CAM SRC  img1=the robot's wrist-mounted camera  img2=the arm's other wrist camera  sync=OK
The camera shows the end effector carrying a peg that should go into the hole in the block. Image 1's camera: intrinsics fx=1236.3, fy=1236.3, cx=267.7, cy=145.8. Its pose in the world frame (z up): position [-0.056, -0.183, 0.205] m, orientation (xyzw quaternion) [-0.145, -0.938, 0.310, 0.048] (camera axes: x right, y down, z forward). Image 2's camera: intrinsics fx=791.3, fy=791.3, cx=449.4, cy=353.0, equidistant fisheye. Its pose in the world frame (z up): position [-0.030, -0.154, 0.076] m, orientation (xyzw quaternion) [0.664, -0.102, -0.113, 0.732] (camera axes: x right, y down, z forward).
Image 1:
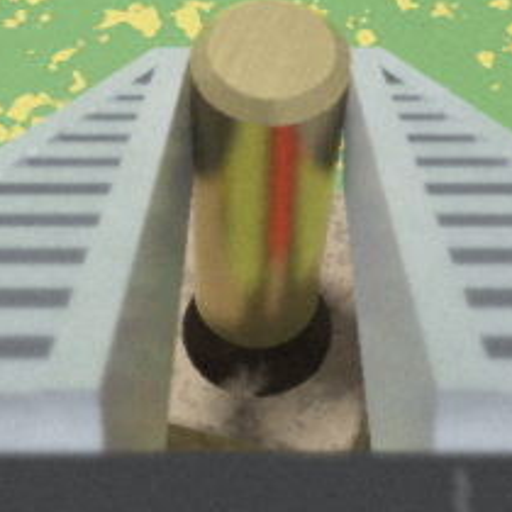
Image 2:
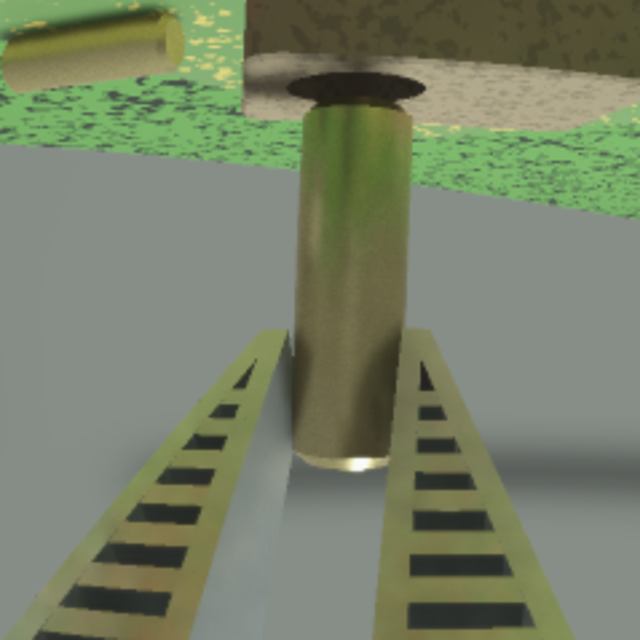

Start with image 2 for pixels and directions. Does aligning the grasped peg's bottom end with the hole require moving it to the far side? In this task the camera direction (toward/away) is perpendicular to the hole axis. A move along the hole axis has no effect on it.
No
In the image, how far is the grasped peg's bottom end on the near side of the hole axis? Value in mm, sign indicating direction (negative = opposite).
-4
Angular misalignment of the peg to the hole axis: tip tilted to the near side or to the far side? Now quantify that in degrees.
Far side, 1°
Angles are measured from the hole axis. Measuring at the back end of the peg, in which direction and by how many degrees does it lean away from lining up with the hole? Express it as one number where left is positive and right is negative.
+2°
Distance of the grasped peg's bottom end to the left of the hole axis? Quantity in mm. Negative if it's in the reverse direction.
-1
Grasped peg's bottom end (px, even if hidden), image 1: (256, 297)
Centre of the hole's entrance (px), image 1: (257, 327)
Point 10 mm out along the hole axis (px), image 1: (256, 293)
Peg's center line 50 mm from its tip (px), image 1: (269, 85)
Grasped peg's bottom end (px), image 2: (359, 106)
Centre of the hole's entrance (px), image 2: (355, 89)
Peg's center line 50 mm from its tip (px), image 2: (347, 419)
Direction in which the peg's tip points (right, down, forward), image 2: [0.04, -1.00, -0.07]
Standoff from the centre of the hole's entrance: 2 mm
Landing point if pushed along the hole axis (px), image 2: (359, 94)
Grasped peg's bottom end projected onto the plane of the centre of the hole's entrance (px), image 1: (256, 304)
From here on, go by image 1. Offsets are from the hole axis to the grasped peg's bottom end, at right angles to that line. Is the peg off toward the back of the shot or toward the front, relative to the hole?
Toward the back
